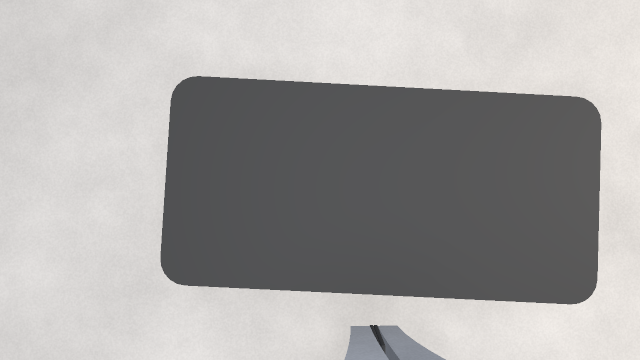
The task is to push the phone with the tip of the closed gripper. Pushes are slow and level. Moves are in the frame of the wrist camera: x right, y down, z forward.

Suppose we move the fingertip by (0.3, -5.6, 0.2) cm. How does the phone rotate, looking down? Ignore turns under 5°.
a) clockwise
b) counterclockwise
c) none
c
